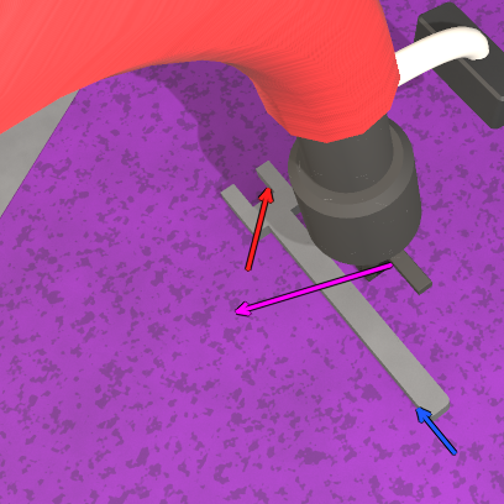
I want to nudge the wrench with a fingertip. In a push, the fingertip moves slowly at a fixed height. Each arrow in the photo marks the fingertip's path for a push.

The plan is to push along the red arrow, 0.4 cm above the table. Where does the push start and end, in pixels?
From (248, 268) to (268, 190)

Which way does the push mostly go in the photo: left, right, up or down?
up

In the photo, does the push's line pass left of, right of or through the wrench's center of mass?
Left of it

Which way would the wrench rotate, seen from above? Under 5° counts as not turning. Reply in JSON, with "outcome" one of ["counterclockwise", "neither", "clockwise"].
{"outcome": "clockwise"}
